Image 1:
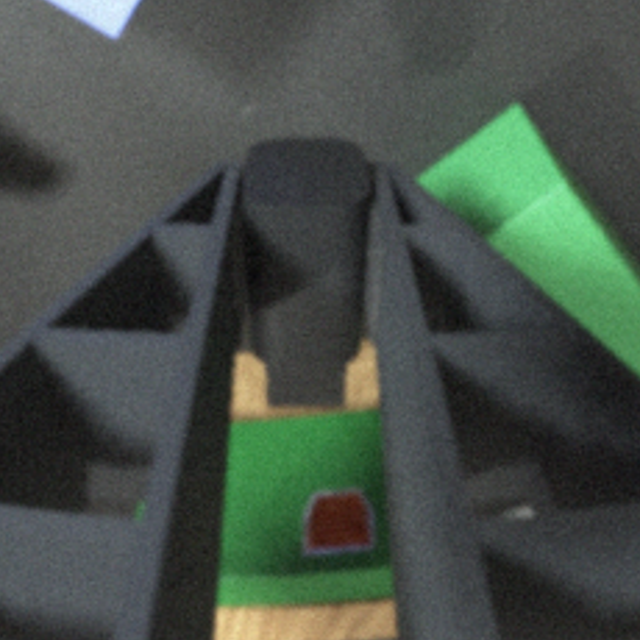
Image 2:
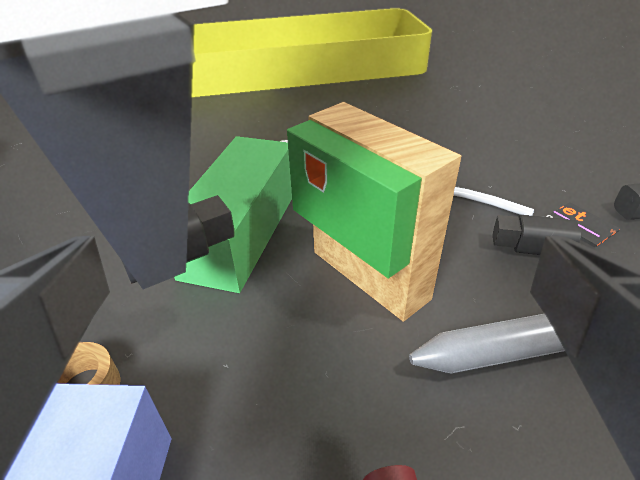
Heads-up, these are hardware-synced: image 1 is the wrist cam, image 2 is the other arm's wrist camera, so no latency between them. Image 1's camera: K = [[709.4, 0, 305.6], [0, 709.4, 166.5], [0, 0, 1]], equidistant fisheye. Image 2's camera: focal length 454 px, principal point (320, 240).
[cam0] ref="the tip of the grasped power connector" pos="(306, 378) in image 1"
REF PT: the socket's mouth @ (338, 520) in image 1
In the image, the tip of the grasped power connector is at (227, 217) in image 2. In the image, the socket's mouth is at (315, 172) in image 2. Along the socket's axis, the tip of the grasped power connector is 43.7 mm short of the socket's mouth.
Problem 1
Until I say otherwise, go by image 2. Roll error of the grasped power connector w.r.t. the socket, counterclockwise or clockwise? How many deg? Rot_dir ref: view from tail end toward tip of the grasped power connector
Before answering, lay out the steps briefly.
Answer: Across its tip, its midline runs from (224, 202) to (230, 230)
Matched to the socket, that would run from (224, 202) to (230, 230)
So it's rolled about 0°
So: 0°
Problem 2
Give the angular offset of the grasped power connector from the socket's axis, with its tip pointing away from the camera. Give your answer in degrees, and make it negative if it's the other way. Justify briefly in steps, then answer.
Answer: If it were straight, the grasped power connector would be seen about 70° from end-on
It's seen about 77° from end-on
Its tail end leans 77 - 70 = 7° away from the camera, so its tip points towards the camera
So: -7
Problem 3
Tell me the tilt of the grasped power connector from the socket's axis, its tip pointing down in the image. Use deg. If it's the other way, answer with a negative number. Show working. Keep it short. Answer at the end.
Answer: Tip at (227, 217)
10 mm back along its center line: (202, 226)
If it were straight, that would be at (204, 228)
The difference has a component of 2.7 px up in the image
At about 2.73 px/mm, that's 2.7 / 2.73 = 1.0 mm
Its tail end leans asin(1.0 / 10) = 6° that way, so its tip points down in the image
So: 6
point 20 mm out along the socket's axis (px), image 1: (325, 466)
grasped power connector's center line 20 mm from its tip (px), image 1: (306, 286)
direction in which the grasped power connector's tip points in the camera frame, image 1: [0.00, 0.87, 0.50]
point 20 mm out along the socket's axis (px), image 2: (277, 190)
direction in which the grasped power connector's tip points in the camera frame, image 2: [0.85, -0.36, 0.39]
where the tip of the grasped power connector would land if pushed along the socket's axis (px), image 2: (315, 174)
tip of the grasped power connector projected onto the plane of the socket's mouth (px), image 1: (338, 516)
